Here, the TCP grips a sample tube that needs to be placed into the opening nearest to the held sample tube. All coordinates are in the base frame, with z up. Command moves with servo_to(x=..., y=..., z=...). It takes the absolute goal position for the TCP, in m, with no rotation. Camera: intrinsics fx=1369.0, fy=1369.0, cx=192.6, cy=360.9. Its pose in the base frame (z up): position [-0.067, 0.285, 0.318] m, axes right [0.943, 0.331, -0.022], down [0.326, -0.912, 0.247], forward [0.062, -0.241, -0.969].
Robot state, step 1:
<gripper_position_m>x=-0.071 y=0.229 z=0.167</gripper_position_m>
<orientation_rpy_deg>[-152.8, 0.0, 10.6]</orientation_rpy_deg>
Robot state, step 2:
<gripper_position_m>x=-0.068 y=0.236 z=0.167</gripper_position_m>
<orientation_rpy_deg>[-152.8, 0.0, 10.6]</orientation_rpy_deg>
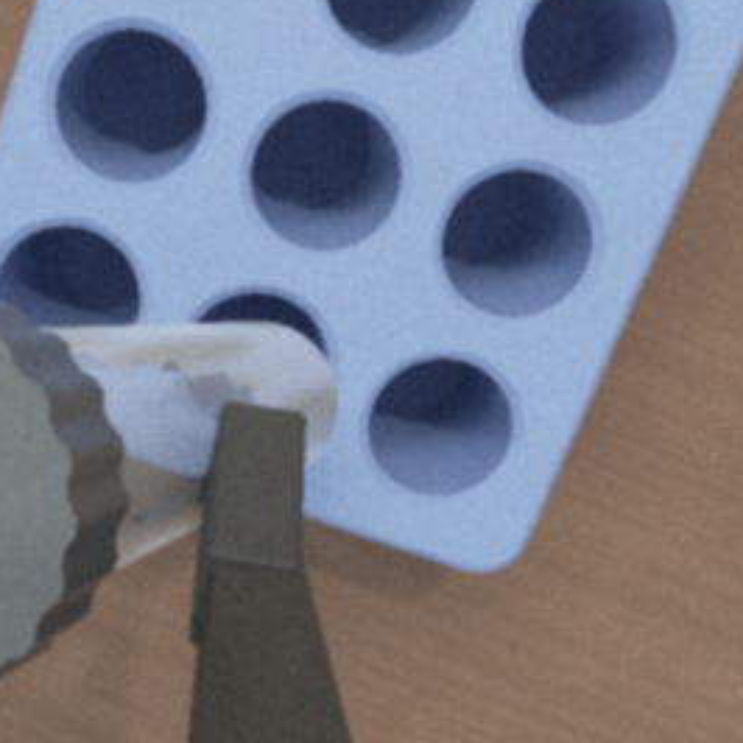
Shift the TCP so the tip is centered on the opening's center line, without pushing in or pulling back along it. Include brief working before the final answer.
Now at x=-0.068 y=0.236 z=0.167
Move by x=0.000 y=-0.001 z=0.000
x: -0.068 + 0.000 = -0.068
y: 0.236 - 0.001 = 0.235
z: 0.167 + 0.000 = 0.167
Answer: servo_to(x=-0.068, y=0.235, z=0.167)

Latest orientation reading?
[-152.8, 0.0, 10.6]
